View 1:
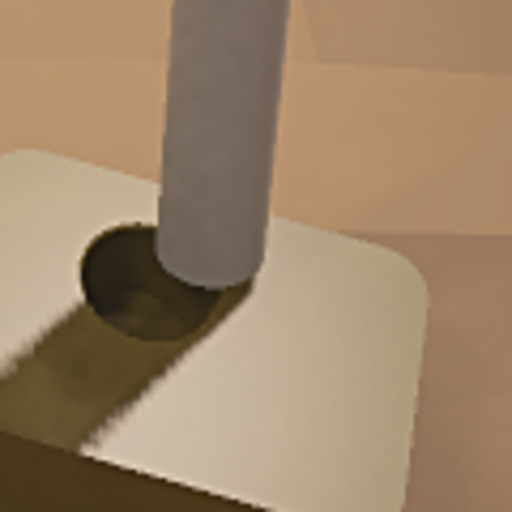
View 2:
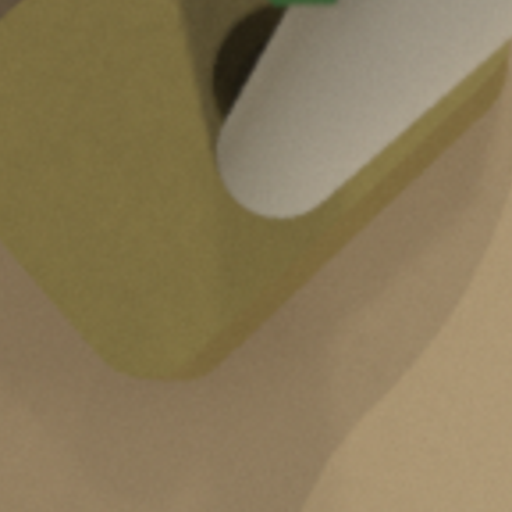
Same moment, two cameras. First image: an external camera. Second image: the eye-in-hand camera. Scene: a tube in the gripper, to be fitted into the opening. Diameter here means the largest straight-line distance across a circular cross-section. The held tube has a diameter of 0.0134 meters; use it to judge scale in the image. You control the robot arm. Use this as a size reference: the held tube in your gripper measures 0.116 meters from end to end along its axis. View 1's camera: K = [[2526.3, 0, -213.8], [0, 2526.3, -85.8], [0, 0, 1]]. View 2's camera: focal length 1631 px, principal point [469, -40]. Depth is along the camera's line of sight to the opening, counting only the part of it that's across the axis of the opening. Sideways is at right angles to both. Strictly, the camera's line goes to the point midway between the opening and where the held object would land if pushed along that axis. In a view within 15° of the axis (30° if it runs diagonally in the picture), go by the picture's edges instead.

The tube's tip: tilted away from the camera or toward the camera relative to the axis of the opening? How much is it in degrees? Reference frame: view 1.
Toward, 8 deg
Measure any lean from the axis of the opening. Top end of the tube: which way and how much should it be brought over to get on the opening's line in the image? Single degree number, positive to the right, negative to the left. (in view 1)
12°
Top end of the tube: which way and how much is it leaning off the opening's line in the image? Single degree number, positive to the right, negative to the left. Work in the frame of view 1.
-12°
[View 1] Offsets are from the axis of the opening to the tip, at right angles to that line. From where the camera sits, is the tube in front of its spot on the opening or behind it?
behind
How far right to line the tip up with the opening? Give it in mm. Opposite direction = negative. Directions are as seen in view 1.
-5.5
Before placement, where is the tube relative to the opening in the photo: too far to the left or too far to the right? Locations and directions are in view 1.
It's too far to the right.
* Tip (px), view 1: [210, 249]
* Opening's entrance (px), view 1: [149, 281]
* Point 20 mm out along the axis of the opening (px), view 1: [184, 185]
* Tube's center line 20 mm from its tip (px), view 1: [220, 127]
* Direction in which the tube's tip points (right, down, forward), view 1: [0.04, 0.80, 0.59]
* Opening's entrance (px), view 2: [288, 76]
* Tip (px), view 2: [280, 154]
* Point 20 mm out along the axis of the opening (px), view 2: [266, 35]
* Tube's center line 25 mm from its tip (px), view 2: [316, 109]
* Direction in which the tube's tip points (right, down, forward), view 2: [-0.24, 0.27, 0.93]
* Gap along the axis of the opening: 1.8 mm
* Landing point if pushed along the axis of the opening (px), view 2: [282, 156]
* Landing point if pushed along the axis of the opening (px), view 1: [206, 257]
